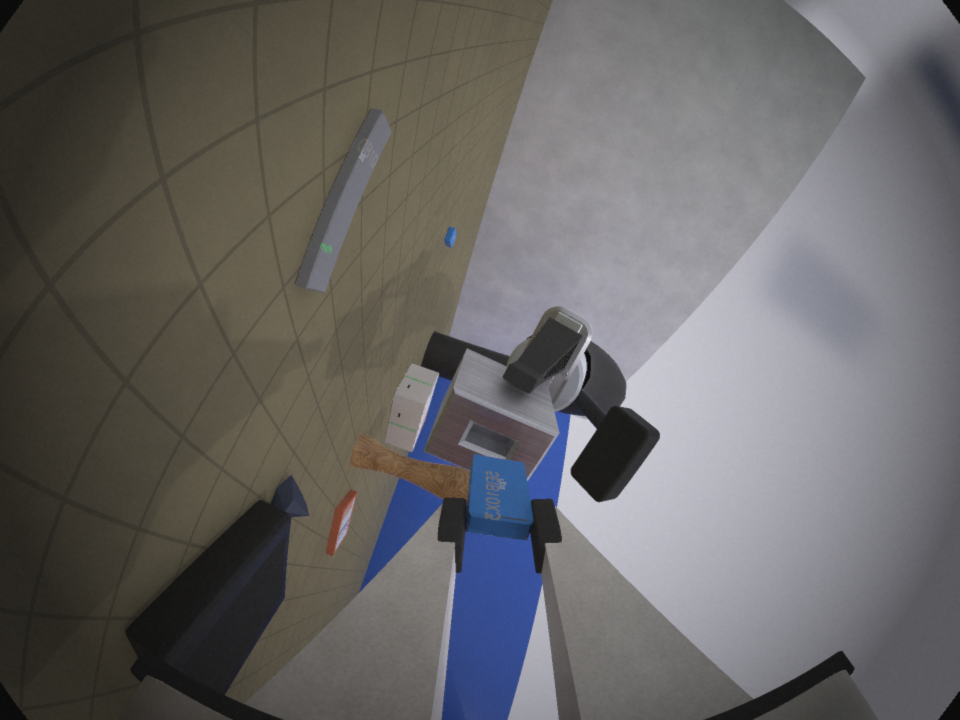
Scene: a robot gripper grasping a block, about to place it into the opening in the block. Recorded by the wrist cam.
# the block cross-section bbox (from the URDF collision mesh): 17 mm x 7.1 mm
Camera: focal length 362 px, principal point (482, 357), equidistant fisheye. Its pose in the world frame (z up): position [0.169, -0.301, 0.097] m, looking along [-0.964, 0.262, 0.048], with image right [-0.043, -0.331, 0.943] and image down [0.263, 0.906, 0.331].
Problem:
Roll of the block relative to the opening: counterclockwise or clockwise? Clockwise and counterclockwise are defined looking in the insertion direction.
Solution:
counterclockwise

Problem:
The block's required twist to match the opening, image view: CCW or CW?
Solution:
CW

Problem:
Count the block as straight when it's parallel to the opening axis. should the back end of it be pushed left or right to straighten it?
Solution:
left

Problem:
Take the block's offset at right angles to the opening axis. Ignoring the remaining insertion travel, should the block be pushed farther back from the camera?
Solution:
Yes.

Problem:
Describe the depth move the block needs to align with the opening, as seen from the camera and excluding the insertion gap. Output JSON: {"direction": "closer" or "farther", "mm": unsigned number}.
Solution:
{"direction": "farther", "mm": 7.9}

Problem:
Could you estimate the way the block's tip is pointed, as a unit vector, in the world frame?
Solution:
[-1.00, 0.04, -0.01]

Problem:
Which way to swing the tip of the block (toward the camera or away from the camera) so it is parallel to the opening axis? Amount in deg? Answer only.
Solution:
toward, 6°

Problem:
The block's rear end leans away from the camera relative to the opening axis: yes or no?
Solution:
no

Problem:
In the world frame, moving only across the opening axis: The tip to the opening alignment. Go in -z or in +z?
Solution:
-z

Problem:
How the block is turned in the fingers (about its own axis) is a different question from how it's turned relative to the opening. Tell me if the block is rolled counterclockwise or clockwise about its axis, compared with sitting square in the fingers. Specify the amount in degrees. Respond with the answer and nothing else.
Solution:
clockwise, 10°

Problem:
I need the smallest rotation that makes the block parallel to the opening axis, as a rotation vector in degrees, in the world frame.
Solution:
[0, 1, 7]

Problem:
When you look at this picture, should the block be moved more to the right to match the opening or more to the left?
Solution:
left

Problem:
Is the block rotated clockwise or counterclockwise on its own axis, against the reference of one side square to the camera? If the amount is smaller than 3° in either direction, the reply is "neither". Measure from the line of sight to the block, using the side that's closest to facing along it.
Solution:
clockwise

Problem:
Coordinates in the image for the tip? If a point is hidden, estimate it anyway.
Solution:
(496, 466)

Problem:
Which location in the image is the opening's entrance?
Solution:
(489, 443)

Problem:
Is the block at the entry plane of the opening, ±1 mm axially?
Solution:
no

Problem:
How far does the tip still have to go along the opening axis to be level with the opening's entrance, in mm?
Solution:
26.2 mm

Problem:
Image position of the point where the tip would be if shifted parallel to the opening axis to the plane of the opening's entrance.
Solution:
(498, 427)

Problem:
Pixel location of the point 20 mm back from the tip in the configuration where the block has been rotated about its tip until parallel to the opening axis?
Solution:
(494, 506)

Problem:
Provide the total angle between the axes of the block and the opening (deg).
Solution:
7°
